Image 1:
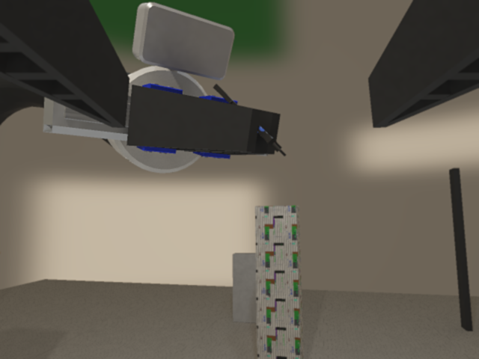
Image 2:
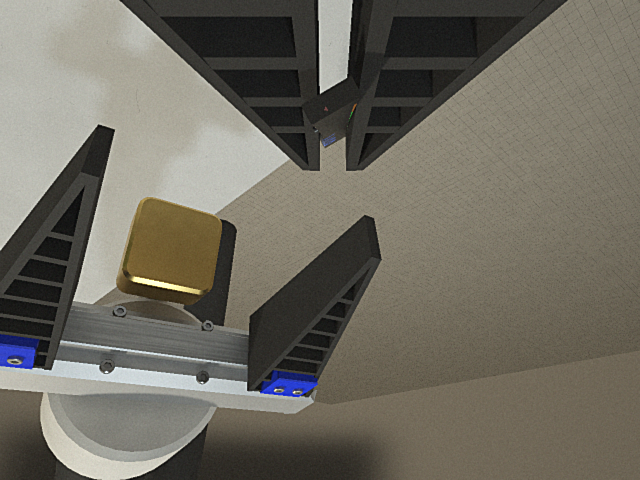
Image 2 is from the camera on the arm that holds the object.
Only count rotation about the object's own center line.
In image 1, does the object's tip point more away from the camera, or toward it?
toward

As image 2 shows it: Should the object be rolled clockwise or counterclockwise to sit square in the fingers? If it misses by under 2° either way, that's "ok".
clockwise
